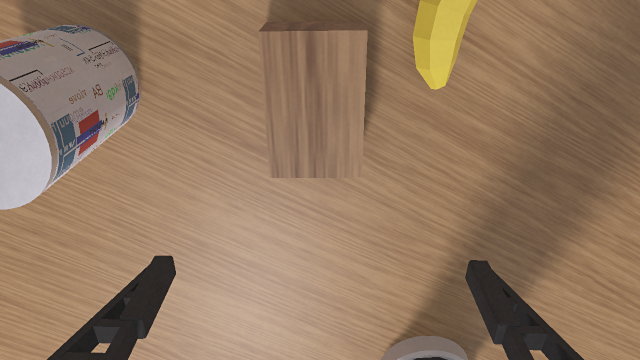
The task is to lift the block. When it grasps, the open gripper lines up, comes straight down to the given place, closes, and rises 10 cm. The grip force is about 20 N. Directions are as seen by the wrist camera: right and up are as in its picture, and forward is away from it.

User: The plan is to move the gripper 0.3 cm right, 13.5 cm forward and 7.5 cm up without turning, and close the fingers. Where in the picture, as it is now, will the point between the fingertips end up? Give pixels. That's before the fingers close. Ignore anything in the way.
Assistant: (325, 110)

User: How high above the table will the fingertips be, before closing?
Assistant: 2.2 cm

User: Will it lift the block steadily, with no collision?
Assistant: Yes.
